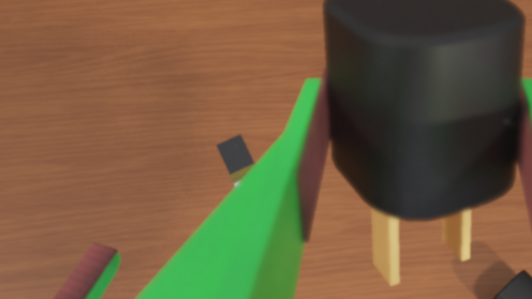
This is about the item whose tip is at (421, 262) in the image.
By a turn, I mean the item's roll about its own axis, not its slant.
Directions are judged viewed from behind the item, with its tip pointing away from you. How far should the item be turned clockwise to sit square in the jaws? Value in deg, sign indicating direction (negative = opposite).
28

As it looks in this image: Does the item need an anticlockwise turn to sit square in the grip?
no

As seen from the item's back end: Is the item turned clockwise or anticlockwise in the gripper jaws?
anticlockwise

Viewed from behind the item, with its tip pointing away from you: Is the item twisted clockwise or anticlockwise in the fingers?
anticlockwise
